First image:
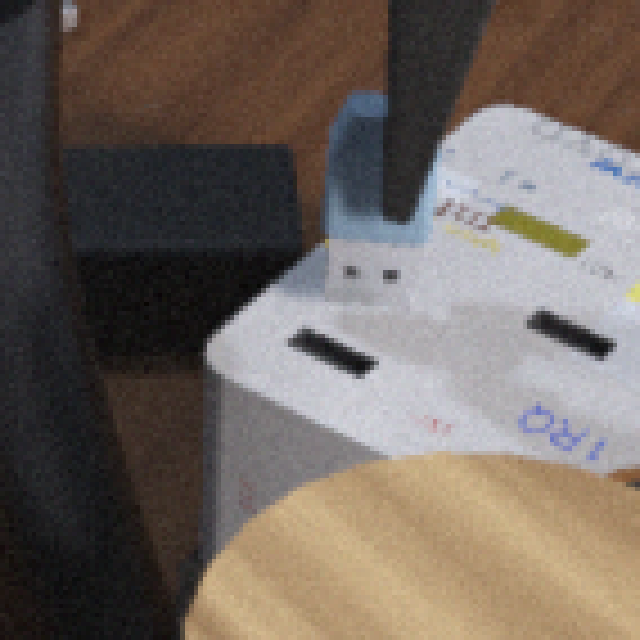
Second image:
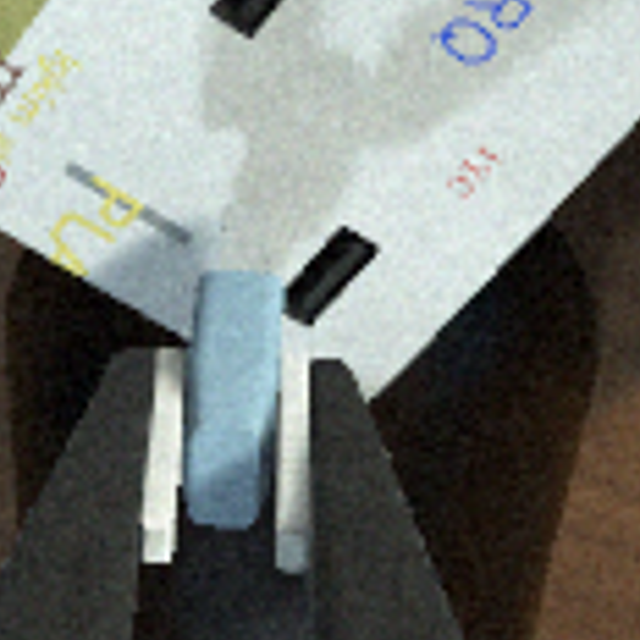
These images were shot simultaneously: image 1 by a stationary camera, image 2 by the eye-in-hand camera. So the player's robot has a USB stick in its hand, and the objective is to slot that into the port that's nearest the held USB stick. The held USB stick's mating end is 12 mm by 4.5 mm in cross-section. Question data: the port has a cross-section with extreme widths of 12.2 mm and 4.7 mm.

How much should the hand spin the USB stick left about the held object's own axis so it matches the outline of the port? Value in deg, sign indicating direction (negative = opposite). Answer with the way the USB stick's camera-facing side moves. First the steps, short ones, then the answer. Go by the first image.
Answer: Across its tip, its midline runs from (323, 292) to (412, 300)
Matched to the port, that would run from (331, 278) to (405, 315)
So it's rolled about 32° right
Answer: 32

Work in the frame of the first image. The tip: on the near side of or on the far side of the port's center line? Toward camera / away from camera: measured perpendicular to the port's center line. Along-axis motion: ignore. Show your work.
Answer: The first image: tip at (367, 296), port at (332, 352)
The second image: tip at (246, 259), port at (325, 277)
Let g be the gap along the axis, d the offset away from the first image's camera, and s the offset to the right in the first image
s ≈ 4.2 mm
In the first image it looks 7.7 mm out along the axis: 0.77 g + 0.64 d = 7.7
In the second image it looks -7.5 mm across the axis (right is positive): -1.0 d + 0.01 s = -7.5
Solving: g = 3.7 mm, d = 7.5 mm
Answer: Far side

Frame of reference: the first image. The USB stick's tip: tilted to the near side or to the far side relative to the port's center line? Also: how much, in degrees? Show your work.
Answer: Tip at (367, 296)
20 mm back along its center line: (381, 178)
If it were straight, that would be at (376, 175)
The difference has a component of 1.8 px to the near side
At about 4.5 px/mm, that's 1.8 / 4.5 = 0.4 mm
Its back end leans asin(0.4 / 20) = 1° that way, so its tip points to the far side
Answer: 1° to the far side
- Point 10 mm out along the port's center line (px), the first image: (336, 293)
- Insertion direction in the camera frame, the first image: [-0.05, 0.83, 0.56]
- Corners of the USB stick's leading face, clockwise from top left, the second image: (224, 203), (273, 206), (267, 312), (219, 309)
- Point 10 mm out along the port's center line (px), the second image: (320, 341)
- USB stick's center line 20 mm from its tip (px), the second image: (232, 390)
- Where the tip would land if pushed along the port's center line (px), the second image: (249, 235)
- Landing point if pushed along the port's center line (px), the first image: (366, 319)
